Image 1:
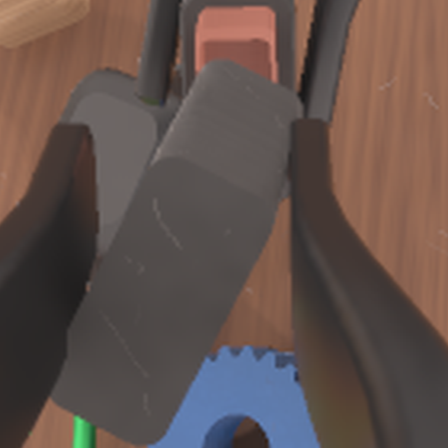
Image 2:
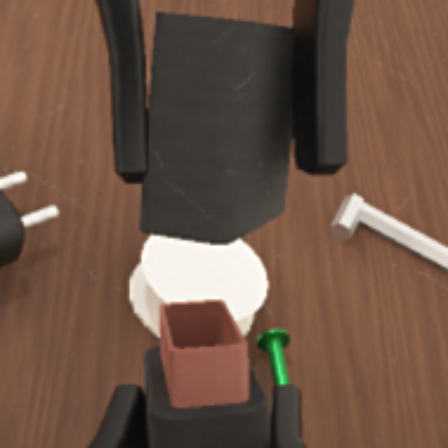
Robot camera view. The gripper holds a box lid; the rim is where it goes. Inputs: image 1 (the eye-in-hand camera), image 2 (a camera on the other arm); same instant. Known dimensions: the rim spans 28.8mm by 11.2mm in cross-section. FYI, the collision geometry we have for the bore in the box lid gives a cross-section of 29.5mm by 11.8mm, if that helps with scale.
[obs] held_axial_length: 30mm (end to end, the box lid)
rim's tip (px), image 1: (237, 124)
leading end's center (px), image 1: (207, 179)
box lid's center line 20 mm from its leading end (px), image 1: (176, 255)
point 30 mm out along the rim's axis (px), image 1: (228, 238)
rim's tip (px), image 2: (199, 323)
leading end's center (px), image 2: (217, 220)
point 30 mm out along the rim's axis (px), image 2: (193, 130)
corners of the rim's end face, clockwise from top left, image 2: (158, 303), (223, 298), (249, 346), (170, 353)
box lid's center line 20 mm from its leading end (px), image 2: (229, 91)
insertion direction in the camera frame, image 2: [0.02, 0.99, 0.12]
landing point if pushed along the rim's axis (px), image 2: (220, 321)
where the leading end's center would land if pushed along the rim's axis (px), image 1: (214, 124)
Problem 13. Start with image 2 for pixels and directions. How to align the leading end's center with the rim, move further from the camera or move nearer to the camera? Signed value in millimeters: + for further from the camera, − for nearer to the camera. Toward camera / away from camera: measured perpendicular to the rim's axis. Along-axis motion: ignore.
-0.3
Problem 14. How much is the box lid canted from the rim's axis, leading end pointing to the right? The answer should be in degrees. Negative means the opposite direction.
-7
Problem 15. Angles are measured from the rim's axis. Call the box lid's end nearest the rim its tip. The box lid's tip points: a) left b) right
a
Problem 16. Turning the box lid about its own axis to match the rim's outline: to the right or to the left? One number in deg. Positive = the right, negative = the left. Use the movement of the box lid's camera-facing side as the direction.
27
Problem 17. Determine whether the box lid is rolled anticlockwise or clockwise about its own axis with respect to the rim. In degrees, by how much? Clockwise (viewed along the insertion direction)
27° clockwise
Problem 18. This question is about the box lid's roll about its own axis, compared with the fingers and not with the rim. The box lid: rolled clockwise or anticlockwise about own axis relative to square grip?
clockwise
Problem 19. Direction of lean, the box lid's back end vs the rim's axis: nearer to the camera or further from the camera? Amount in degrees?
3° nearer
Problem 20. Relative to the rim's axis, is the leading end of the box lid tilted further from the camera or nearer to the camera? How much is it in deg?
3° further
